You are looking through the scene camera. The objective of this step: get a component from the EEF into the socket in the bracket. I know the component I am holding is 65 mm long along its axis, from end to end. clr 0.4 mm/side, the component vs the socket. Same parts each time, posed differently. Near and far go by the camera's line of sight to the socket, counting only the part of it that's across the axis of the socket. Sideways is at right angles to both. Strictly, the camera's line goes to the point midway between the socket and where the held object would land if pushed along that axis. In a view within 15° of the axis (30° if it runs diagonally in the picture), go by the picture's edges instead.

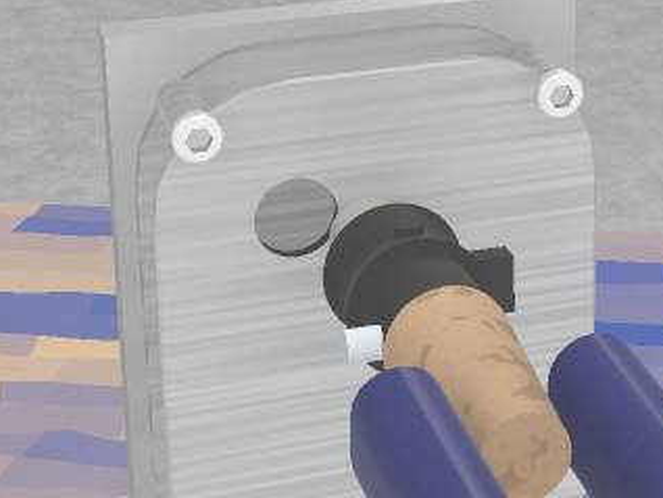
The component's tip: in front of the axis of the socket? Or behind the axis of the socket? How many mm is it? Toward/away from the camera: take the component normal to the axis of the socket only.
behind, 6.7 mm

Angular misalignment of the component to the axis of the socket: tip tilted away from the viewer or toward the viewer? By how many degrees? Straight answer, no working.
away, 4 deg
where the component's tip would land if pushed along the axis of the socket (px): (366, 232)

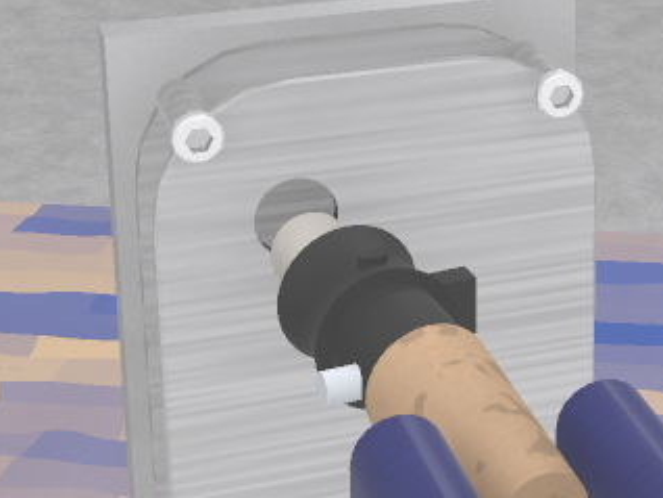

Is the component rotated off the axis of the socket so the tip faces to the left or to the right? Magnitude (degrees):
left, 6 deg

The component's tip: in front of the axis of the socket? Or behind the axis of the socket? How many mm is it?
behind, 1.4 mm

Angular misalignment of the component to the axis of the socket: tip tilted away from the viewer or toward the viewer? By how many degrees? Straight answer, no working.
toward, 3 deg
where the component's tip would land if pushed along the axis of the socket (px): (297, 229)

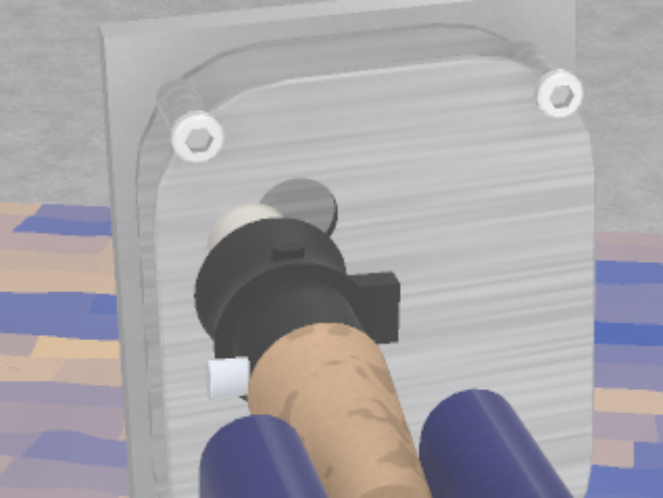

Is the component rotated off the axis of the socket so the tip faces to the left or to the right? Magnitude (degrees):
right, 1 deg

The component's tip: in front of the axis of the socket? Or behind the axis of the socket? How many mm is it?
in front, 5.6 mm

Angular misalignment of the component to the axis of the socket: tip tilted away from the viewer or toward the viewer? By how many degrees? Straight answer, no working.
0 deg
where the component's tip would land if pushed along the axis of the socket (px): (231, 205)

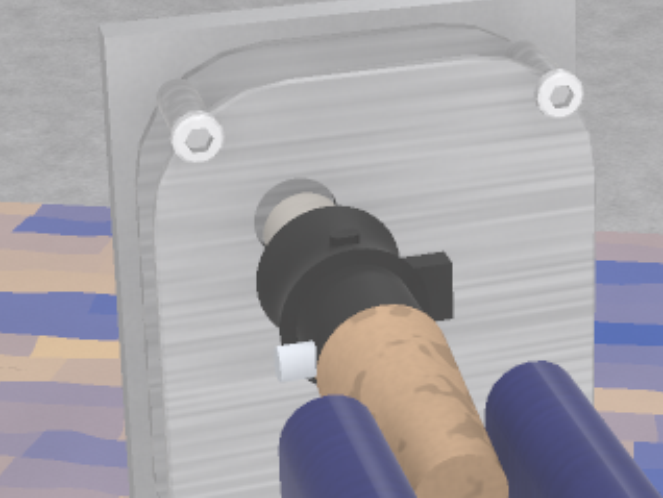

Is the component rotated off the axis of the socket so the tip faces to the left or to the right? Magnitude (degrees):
0 deg

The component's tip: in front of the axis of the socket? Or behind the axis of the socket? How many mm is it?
0.0 mm

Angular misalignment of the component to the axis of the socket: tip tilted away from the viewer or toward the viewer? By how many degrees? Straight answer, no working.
0 deg
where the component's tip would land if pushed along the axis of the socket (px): (296, 217)

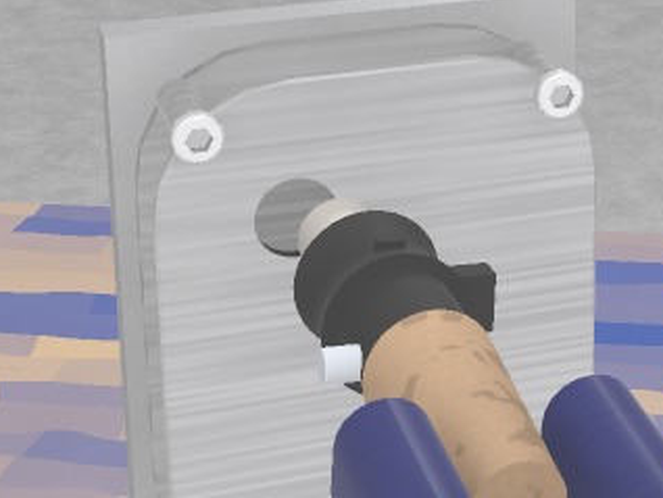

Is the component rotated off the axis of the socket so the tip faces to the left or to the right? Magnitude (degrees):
left, 1 deg

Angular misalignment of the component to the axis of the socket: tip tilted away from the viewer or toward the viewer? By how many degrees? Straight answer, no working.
0 deg
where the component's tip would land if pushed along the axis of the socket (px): (318, 205)

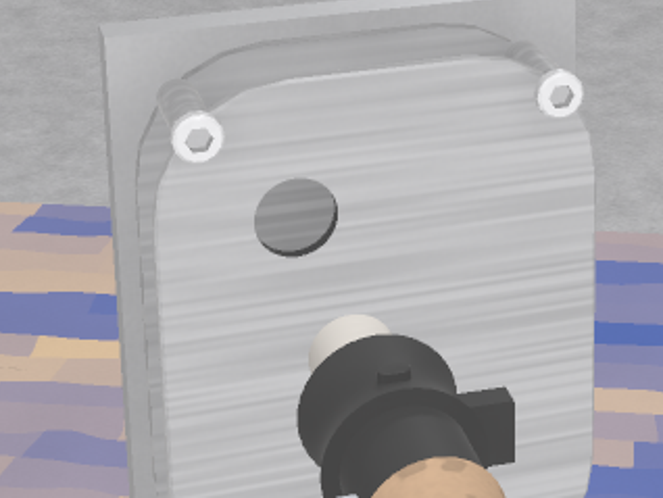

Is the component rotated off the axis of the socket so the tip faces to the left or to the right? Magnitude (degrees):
right, 2 deg

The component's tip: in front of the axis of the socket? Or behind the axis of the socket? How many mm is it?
behind, 2.8 mm

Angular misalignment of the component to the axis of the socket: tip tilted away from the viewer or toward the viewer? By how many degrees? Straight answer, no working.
away, 2 deg
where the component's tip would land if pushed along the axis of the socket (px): (290, 244)

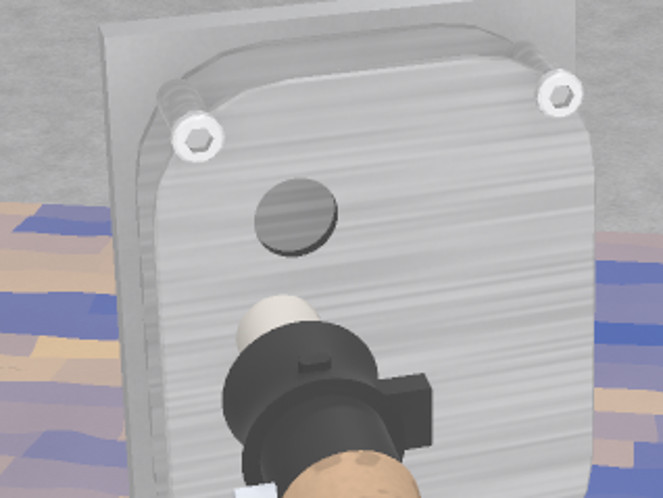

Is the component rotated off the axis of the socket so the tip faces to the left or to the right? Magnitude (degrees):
right, 3 deg

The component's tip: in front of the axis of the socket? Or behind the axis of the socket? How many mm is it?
behind, 1.4 mm

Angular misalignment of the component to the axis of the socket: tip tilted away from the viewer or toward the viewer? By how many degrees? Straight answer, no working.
toward, 1 deg
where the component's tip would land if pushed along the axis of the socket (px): (242, 259)

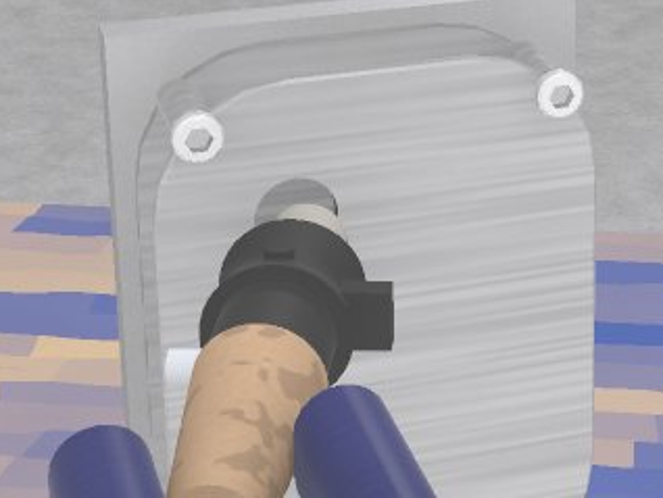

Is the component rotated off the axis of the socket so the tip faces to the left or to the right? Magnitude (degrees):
right, 18 deg

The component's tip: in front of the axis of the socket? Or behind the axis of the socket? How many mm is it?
behind, 1.6 mm

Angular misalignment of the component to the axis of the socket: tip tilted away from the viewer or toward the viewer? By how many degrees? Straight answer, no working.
away, 10 deg
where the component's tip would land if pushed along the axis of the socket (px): (302, 228)
